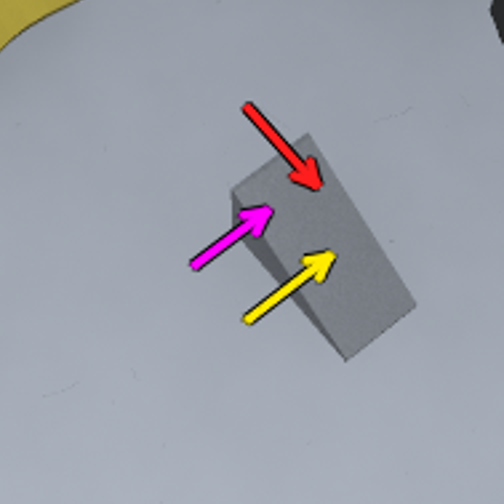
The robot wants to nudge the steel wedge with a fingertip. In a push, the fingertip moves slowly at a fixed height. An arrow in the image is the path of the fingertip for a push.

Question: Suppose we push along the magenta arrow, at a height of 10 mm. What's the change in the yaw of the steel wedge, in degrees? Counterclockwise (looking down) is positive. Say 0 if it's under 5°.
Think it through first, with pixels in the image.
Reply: The push goes from [194, 265] to [266, 211].
In the image, it goes mostly right.
The center of mass is at [309, 237].
The push's line passes above the center of mass.
Pushing right, above the center of mass, turns it clockwise.
Answer: -32
